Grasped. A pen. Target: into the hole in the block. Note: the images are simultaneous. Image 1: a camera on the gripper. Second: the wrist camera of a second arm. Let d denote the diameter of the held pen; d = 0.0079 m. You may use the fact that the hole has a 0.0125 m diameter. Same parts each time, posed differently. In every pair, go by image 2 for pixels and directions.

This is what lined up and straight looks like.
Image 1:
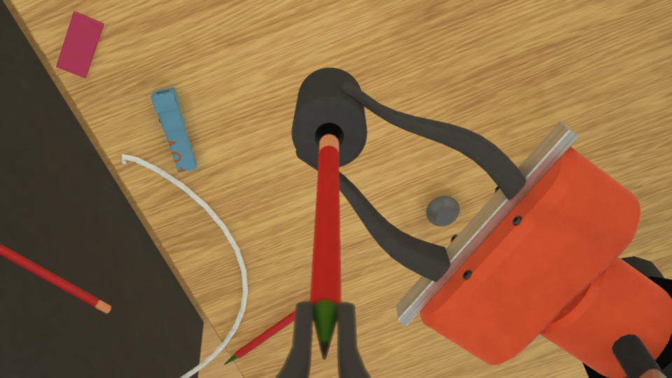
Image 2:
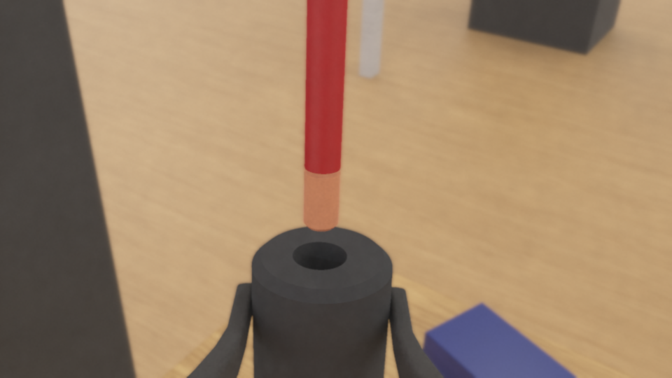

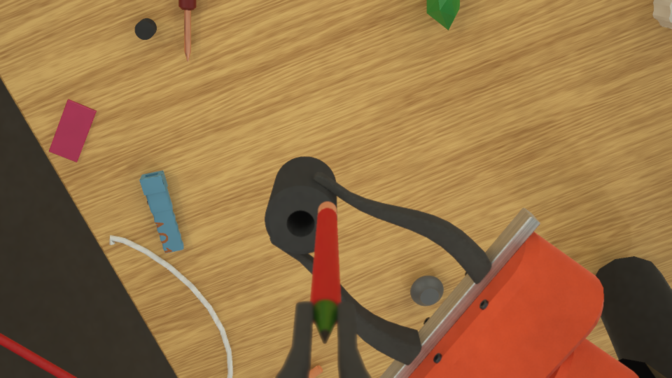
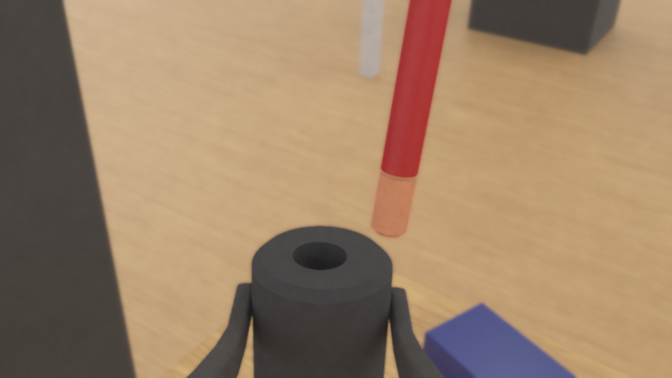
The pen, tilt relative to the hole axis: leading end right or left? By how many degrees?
6 degrees left
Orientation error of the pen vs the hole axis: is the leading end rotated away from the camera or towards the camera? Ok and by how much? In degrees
4 degrees towards
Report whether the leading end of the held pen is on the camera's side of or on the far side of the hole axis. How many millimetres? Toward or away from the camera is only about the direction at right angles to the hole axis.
3.5 mm to the camera's side
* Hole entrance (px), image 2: (319, 255)
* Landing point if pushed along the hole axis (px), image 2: (385, 267)
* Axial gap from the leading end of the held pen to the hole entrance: 9.0 mm

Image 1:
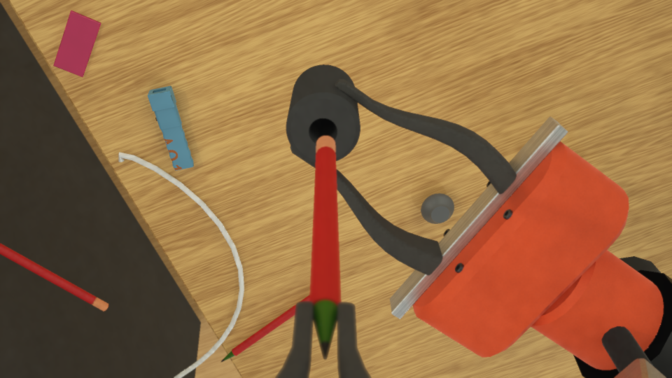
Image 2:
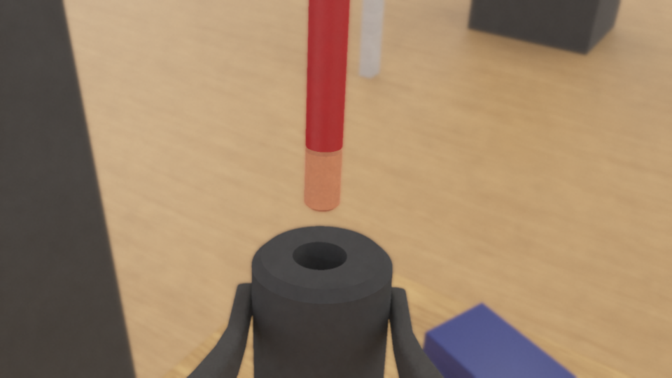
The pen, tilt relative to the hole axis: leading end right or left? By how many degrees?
0 degrees
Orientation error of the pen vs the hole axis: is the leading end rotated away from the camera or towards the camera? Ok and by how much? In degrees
0 degrees
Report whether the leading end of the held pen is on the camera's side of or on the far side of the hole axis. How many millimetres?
1.5 mm to the camera's side
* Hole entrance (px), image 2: (319, 255)
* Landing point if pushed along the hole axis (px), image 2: (320, 258)
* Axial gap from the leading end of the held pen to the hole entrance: 13.3 mm

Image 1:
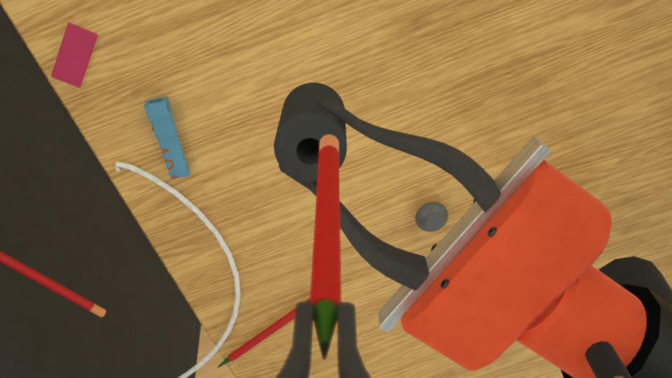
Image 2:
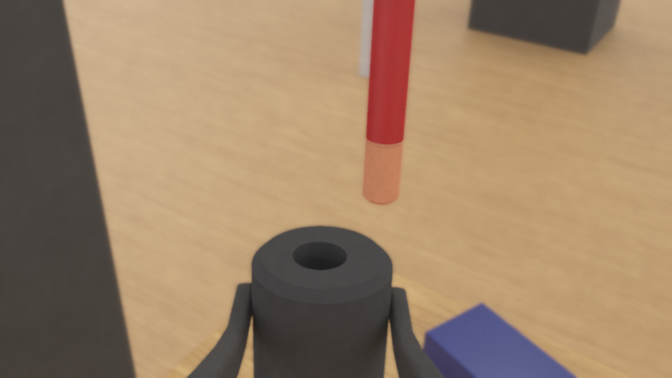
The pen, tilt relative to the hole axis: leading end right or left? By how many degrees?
0 degrees
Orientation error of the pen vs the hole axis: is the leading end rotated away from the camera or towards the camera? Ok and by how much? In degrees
0 degrees
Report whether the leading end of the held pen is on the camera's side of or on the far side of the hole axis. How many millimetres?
0.8 mm to the camera's side
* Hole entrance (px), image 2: (319, 255)
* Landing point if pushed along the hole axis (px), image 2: (375, 260)
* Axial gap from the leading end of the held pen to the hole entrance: 15.4 mm
